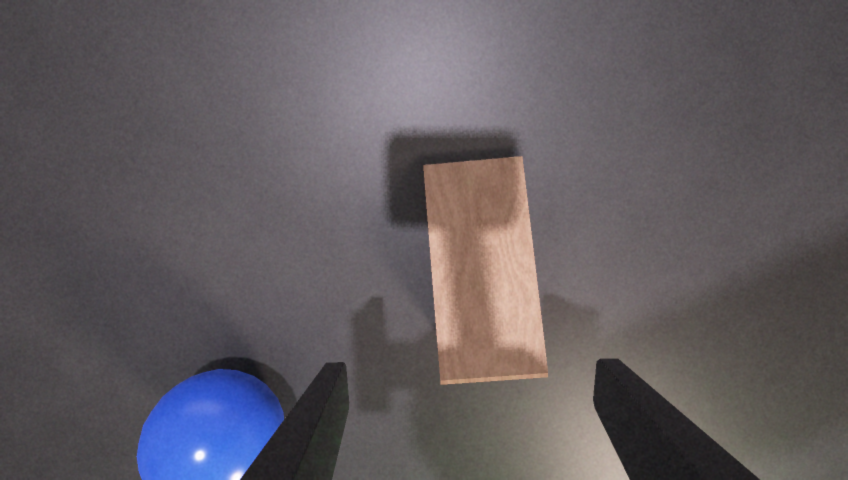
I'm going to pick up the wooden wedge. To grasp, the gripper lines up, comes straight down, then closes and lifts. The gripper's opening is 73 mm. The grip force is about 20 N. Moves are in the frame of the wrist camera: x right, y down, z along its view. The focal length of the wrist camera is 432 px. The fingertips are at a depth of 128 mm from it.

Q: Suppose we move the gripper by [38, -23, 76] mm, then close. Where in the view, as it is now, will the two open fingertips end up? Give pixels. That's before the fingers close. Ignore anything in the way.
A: [456, 281] and [612, 278]

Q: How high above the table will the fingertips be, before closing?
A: 10 mm

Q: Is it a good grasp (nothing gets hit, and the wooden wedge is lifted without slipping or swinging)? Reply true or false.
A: false
